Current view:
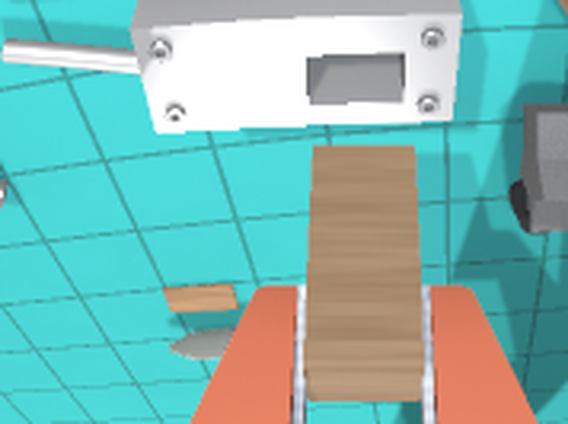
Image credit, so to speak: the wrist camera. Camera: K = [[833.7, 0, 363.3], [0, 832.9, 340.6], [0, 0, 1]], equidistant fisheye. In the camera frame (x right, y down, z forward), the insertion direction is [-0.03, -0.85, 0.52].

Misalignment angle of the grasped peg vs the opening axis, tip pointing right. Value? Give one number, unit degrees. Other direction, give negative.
2.1
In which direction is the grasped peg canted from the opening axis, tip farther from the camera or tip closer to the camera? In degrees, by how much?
Closer, 3.7°
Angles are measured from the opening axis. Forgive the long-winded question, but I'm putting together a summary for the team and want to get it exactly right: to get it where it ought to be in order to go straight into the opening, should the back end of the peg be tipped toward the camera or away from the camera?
Toward
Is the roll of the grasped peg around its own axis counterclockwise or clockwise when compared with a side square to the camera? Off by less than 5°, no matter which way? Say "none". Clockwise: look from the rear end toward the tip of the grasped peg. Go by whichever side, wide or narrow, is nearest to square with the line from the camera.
none
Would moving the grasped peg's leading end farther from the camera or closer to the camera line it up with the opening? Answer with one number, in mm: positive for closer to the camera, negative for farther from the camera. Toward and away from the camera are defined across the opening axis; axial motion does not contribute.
-0.9
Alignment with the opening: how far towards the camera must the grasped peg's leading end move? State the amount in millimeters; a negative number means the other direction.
-0.9
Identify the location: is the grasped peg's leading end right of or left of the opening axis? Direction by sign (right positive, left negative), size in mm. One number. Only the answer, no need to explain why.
0.9
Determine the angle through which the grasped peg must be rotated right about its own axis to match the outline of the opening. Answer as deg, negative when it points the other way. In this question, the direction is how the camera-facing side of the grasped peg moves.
-0.3
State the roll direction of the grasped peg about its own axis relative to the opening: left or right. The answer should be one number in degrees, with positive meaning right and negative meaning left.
0.3
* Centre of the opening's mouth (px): (355, 79)
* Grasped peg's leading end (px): (363, 166)
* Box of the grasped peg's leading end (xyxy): [312, 145, 415, 186]
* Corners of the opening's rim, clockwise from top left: (304, 55), (405, 52), (403, 103), (307, 105)
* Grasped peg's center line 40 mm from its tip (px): (363, 362)
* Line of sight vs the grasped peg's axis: 50.3°
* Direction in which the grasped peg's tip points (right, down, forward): [0.00, -0.89, 0.47]
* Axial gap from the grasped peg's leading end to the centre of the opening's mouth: 25.9 mm
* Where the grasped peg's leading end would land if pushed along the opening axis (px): (359, 76)
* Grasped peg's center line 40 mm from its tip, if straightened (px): (372, 353)
